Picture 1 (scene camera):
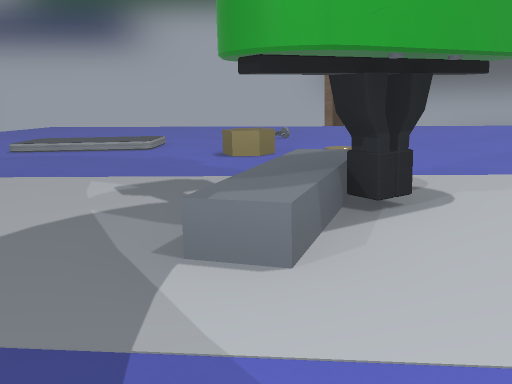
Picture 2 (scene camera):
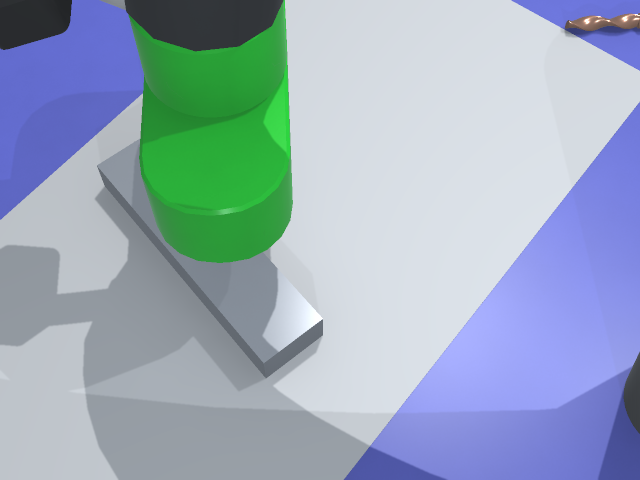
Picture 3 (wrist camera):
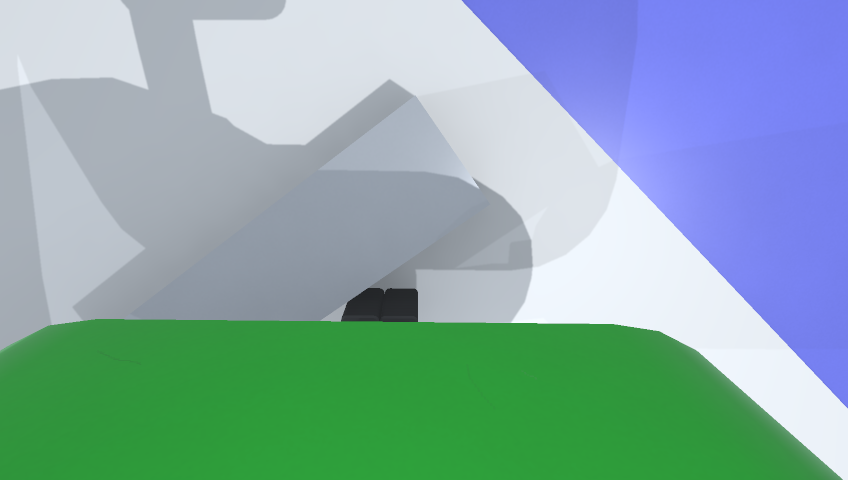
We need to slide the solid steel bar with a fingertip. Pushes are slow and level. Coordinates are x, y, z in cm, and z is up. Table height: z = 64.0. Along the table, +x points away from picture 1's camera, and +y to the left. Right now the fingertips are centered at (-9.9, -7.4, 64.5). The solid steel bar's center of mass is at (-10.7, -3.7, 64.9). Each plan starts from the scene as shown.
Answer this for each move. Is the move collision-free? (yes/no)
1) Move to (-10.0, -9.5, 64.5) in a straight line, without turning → yes
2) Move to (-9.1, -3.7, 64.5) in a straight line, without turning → no
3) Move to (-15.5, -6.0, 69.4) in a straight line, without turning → yes
